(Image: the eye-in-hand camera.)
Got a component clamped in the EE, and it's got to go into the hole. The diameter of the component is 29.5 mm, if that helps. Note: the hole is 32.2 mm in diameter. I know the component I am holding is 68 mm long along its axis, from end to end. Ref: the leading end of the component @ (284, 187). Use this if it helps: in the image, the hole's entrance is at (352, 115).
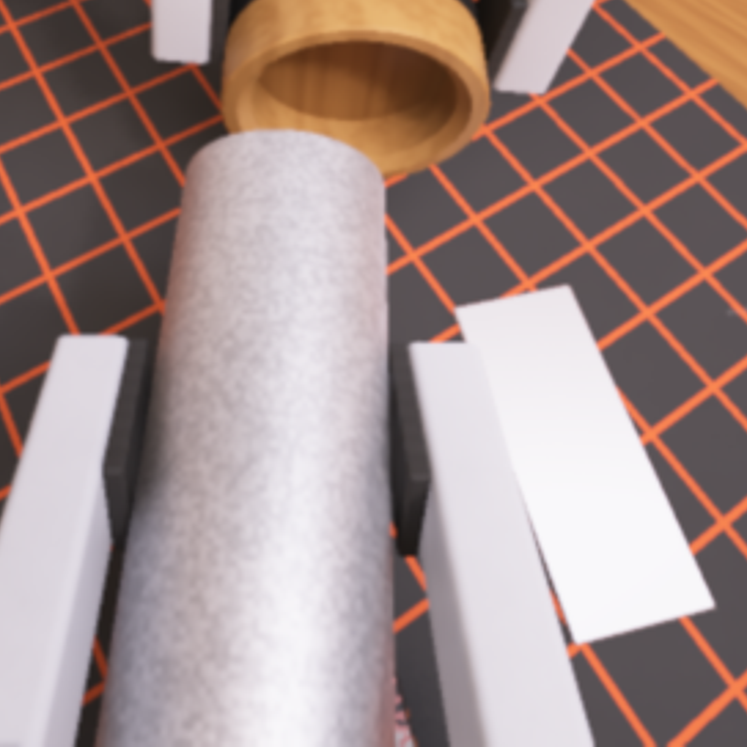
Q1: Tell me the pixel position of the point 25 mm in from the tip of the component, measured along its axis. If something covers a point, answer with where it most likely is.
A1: (272, 352)
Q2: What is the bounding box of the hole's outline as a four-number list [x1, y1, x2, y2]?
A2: [250, 49, 458, 168]
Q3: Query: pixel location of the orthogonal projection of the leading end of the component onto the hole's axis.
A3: (354, 182)
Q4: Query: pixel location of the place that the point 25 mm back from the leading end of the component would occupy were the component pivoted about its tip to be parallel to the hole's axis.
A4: (278, 355)
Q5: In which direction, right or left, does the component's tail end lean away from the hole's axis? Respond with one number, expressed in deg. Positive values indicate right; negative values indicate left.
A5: -1.8
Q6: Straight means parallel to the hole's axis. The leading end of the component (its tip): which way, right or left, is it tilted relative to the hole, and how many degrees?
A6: Right, 1.8°
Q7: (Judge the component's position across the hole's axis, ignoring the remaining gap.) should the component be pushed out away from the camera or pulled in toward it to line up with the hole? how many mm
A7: pulled in toward the camera, 2 mm
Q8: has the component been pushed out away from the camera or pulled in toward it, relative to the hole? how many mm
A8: pushed out away from the camera, 2 mm
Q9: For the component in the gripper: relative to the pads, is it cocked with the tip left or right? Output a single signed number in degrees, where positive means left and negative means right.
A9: -3.3
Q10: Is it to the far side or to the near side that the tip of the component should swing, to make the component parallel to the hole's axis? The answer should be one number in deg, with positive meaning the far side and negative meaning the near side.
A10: -1.7
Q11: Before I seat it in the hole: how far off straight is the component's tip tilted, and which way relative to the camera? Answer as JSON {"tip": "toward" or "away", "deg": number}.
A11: {"tip": "away", "deg": 1.7}
